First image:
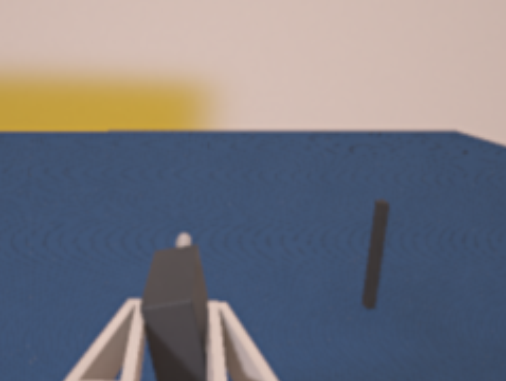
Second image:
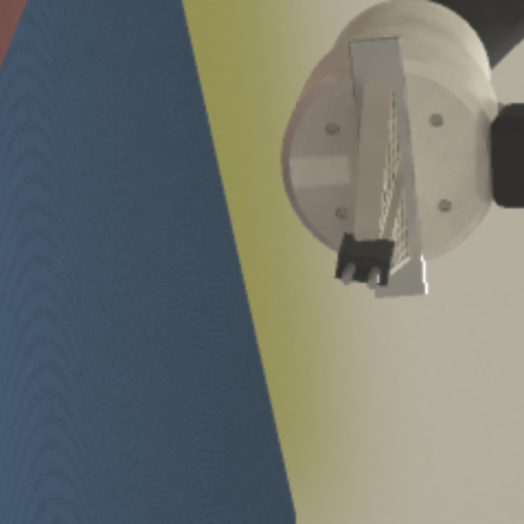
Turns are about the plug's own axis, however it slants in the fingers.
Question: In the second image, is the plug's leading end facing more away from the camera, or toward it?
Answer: toward
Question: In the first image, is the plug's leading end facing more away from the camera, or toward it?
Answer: away
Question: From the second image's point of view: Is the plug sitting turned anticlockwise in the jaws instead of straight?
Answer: no
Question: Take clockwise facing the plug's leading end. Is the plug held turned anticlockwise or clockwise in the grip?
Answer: clockwise
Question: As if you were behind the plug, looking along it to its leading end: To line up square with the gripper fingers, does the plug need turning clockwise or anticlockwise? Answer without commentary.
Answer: clockwise
